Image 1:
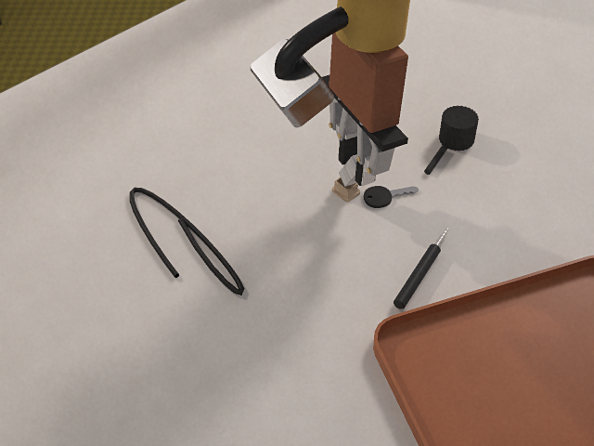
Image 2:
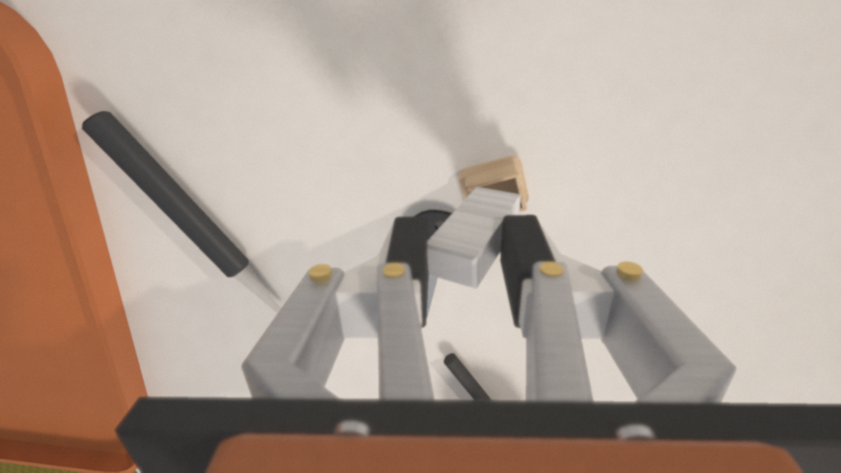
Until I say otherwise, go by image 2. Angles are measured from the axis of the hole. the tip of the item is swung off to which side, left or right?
right
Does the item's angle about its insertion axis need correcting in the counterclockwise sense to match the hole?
Yes.
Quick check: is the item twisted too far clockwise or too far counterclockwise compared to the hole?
clockwise
